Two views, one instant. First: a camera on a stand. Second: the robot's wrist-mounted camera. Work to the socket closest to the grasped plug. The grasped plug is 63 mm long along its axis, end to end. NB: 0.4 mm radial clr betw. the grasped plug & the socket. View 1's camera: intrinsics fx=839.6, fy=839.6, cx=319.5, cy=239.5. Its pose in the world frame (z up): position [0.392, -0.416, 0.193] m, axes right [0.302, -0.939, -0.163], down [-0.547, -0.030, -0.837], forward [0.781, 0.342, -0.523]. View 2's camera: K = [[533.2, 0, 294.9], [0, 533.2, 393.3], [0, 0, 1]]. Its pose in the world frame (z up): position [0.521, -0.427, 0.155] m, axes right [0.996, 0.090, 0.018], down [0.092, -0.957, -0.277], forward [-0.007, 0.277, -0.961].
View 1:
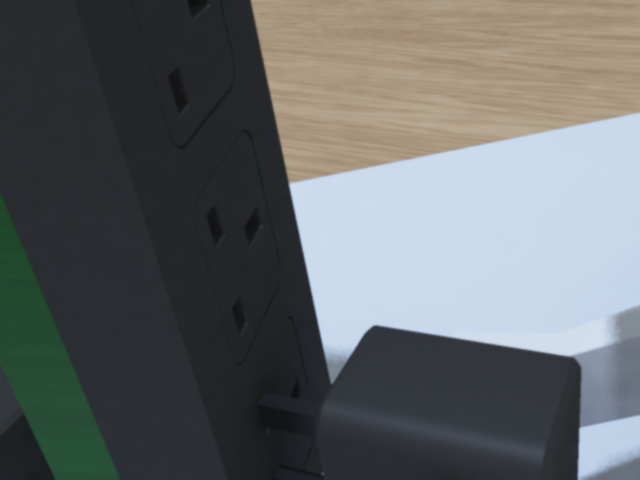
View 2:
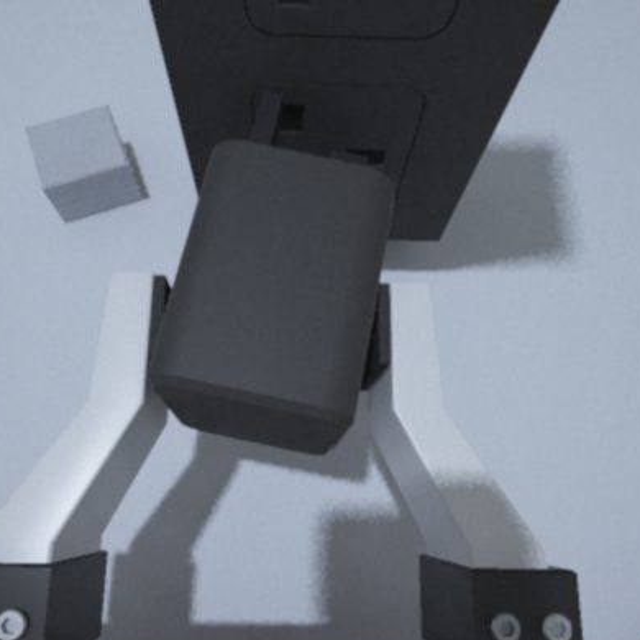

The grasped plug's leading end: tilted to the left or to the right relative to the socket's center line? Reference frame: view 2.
Right
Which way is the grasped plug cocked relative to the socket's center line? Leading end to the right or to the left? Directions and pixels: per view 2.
Right
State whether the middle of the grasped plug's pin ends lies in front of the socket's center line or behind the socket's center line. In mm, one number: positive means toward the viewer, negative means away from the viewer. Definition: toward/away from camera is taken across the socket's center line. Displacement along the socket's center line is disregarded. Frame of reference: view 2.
5.3
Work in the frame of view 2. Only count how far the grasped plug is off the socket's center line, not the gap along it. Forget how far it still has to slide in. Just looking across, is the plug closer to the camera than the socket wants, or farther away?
closer
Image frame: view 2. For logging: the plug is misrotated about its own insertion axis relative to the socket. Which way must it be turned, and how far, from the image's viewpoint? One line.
counterclockwise 2 degrees
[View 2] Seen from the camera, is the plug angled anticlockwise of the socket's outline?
No
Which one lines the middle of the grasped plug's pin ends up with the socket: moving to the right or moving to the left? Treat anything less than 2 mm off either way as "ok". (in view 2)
Right
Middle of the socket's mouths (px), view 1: [287, 419]
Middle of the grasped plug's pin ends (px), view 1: [288, 417]
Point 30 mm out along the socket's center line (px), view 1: [410, 425]
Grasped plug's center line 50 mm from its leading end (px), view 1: [501, 464]
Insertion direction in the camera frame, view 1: [-0.96, 0.01, 0.28]
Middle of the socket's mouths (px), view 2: [332, 157]
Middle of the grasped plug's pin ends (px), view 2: [315, 150]
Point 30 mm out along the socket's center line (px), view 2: [332, 274]
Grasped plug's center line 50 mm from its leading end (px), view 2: [265, 362]
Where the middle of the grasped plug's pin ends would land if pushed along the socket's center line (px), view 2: [315, 141]
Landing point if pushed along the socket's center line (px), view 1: [278, 416]
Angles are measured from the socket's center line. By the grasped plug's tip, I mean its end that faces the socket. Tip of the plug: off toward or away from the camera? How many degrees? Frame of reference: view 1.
Away, 7°
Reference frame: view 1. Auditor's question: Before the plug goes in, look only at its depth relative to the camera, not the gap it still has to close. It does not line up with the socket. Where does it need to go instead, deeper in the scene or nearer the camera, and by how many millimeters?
Deeper in the scene, 6.5 mm
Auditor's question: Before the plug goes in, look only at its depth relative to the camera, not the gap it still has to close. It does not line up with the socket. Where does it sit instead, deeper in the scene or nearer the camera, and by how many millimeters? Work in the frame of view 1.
Nearer the camera, 6.5 mm
